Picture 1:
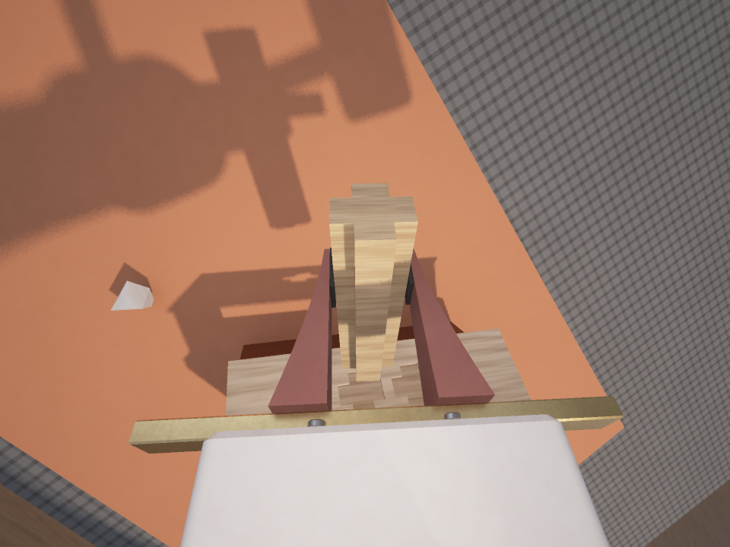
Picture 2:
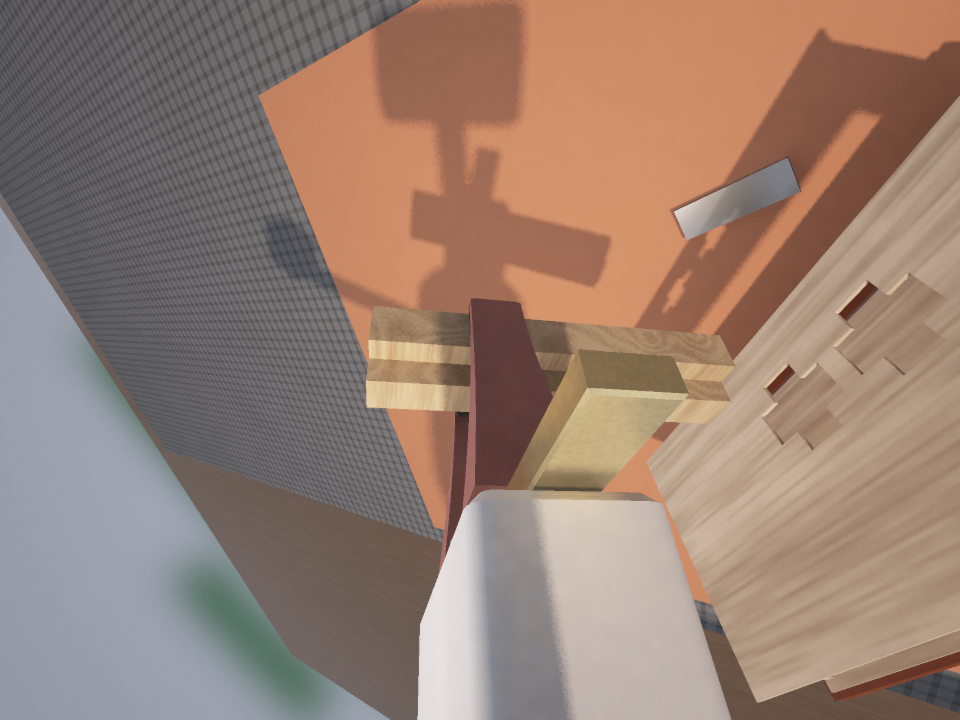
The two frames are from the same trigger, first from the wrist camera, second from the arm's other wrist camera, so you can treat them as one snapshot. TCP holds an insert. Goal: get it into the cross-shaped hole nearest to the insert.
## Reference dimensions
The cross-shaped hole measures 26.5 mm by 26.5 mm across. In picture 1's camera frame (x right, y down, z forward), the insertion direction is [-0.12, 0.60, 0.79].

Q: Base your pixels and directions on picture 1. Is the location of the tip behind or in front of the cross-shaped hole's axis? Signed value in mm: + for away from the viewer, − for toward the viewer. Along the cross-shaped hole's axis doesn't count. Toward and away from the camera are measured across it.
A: 7

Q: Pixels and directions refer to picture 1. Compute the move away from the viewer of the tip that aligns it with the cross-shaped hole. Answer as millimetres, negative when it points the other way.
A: -7

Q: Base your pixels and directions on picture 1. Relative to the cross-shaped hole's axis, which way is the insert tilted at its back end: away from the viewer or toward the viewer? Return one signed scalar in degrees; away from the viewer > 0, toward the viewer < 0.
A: 0

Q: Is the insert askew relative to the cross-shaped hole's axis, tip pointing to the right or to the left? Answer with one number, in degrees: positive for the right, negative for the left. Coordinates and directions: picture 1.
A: 6

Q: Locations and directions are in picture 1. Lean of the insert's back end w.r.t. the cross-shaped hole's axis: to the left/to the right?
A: Left

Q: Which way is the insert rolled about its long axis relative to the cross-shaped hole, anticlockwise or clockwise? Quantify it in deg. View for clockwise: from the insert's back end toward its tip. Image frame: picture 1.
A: Clockwise, 8 degrees

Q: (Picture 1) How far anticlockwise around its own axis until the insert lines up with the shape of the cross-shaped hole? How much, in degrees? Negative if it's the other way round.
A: 8

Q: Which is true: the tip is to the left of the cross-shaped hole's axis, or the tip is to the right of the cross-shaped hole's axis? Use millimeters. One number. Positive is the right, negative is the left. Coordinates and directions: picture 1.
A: -3
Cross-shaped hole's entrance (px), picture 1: [361, 392]
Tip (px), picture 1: [366, 357]
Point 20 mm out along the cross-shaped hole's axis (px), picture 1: [365, 380]
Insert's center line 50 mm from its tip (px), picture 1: [368, 303]
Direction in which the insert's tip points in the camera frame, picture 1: [-0.01, 0.63, 0.77]
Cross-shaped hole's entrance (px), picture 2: [798, 404]
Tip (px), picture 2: [703, 377]
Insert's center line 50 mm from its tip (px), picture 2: [548, 367]
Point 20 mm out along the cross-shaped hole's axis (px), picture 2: [748, 400]
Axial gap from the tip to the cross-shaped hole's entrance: 33 mm
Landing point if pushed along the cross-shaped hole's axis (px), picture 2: [785, 386]
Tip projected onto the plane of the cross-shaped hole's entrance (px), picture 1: [359, 379]

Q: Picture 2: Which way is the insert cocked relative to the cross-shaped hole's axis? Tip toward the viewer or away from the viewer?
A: Toward

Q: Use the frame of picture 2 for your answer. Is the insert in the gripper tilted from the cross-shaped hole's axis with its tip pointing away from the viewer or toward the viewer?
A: Toward
